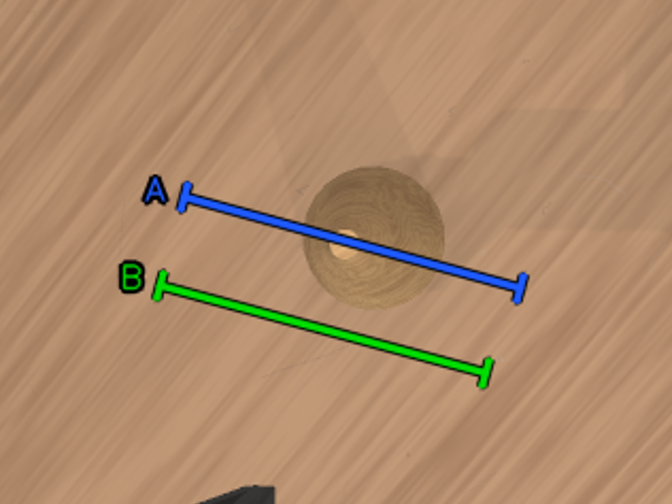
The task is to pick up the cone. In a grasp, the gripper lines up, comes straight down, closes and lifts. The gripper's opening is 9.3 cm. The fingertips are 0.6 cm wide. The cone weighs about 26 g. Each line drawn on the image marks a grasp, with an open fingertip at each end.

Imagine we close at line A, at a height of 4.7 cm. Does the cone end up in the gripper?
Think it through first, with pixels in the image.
Open fingertips: (184, 197) and (520, 288)
Way in: clear.
The fingers overlap it by 1.8 cm from their tips.
Width at the pads: 1.7 cm
Once gripped, the pads press on it about 15° from head-on.
Weight: about 26 g
Center of mass: (366, 240), 0.0 cm horizontally from the middle of where it's gripped
The pads can hold that.
Answer: Yes
